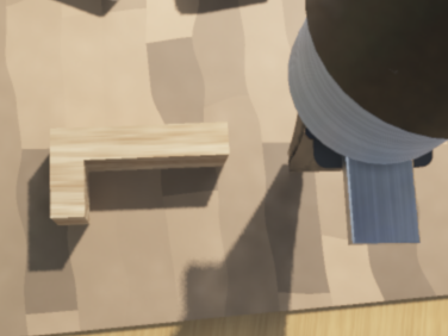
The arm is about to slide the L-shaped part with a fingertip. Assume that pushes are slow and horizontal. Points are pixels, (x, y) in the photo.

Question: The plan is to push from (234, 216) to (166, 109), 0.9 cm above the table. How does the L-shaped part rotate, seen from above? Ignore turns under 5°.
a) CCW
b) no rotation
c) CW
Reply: a
